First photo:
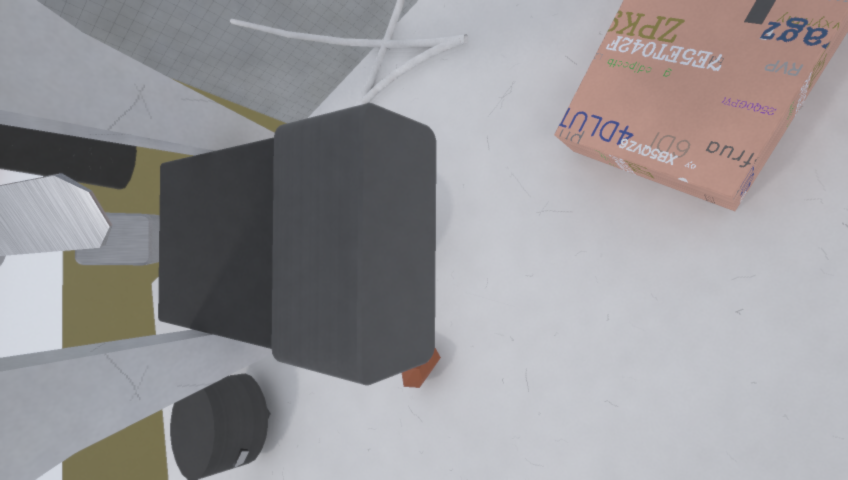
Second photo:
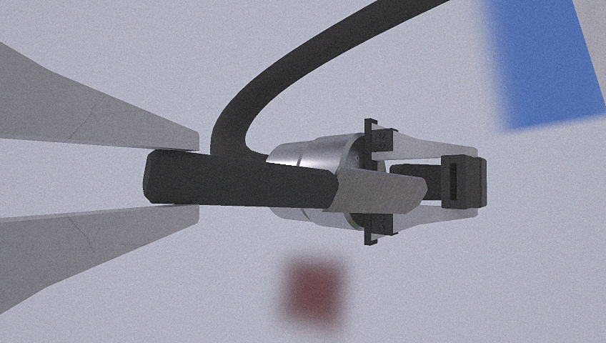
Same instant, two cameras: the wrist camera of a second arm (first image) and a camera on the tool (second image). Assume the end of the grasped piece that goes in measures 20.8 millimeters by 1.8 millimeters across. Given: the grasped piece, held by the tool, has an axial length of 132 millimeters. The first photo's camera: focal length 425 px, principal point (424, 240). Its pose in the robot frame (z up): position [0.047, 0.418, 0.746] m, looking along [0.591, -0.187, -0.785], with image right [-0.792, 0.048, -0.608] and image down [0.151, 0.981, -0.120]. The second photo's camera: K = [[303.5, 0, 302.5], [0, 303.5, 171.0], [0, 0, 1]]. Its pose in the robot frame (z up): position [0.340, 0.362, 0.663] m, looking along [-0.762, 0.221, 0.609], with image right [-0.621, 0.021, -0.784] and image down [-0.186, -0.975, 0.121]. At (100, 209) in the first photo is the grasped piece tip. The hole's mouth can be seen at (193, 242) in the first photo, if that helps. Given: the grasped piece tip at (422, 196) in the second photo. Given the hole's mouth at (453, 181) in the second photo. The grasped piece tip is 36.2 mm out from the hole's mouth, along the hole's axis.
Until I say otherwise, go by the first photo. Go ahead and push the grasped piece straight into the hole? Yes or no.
No. Swing the grasped piece's tail end 2.4 deg up in the image and 14.3 deg farther from the camera, pivoting on its leading end. Twist it 29.7 deg counterclockwise, as seen from its tail end. Shift the grasped piece 0.89 cm down in the image and 0.50 cm farther from the camera. Then slide it straight in.
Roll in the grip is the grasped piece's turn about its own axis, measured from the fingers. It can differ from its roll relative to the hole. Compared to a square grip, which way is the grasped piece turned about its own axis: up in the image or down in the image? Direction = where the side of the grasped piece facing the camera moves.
Down
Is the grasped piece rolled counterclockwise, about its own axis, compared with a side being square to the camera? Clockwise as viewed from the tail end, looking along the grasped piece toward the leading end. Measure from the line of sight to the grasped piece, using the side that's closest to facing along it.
No
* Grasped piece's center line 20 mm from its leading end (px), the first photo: (53, 215)
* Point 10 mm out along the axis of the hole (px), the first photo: (172, 242)
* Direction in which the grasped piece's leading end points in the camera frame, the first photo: [0.93, -0.06, -0.37]
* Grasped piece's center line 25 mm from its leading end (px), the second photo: (392, 194)
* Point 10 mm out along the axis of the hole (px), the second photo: (448, 181)
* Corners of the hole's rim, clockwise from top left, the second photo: (449, 163), (456, 162), (456, 200), (449, 200)
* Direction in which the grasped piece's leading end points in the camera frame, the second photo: [0.81, 0.09, 0.58]
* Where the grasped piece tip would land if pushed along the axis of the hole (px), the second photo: (443, 195)
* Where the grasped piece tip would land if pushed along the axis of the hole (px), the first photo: (165, 201)
